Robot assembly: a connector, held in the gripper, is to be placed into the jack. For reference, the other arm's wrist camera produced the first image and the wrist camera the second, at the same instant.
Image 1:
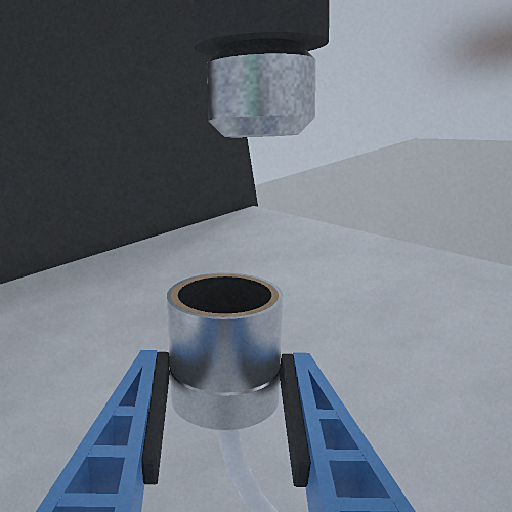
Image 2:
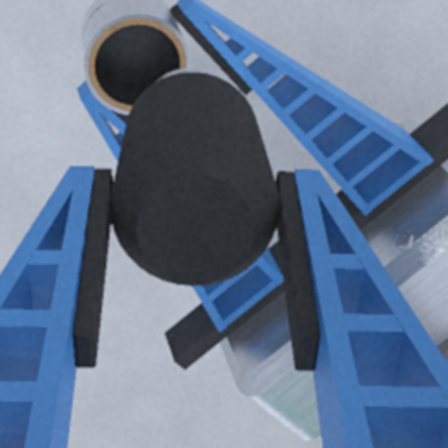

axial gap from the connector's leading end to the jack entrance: 30.1 mm
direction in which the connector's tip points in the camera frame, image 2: [0.00, -0.24, 0.97]
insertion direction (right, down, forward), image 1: [0.01, 0.92, 0.38]
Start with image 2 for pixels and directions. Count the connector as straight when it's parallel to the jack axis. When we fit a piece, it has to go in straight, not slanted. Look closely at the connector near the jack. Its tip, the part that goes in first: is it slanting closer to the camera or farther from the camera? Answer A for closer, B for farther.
B
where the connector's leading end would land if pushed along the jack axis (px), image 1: [257, 301]
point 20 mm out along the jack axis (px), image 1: [224, 191]
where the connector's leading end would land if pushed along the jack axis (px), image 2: [170, 58]
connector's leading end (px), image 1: [261, 135]
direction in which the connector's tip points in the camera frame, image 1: [0.03, 0.98, 0.22]
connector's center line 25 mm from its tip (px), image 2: [192, 159]
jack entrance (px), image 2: [137, 65]
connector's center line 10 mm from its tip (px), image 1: [260, 72]
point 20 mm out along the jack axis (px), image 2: [146, 101]
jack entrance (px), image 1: [224, 293]
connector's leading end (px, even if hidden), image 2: [190, 113]
